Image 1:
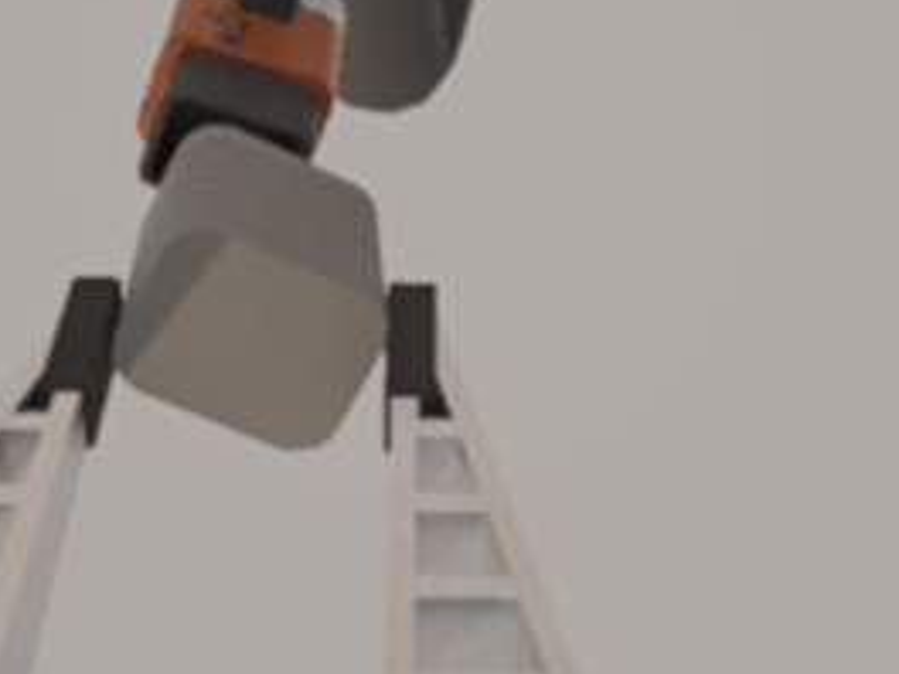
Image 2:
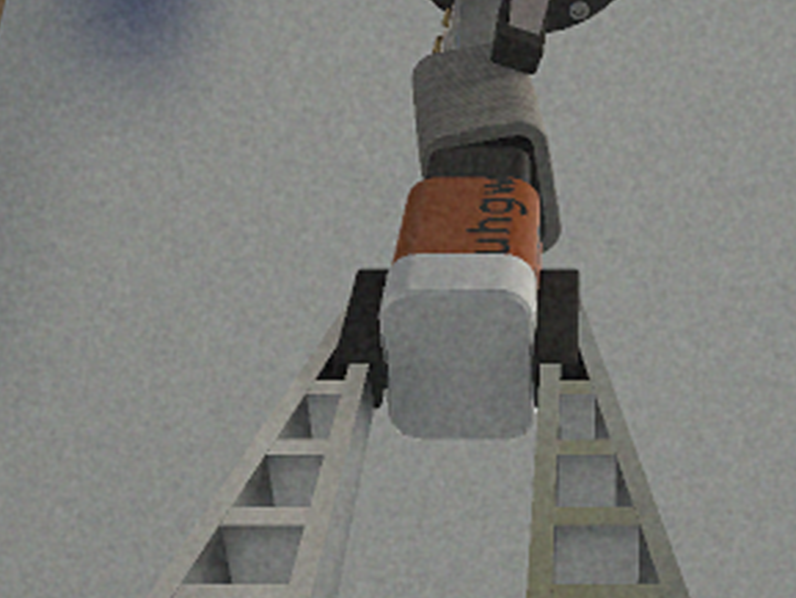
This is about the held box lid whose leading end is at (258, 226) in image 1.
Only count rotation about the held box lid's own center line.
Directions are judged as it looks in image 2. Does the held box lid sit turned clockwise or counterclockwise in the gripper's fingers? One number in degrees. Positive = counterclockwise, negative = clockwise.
27
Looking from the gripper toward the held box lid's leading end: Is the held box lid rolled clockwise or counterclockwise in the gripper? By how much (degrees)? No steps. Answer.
clockwise, 27°
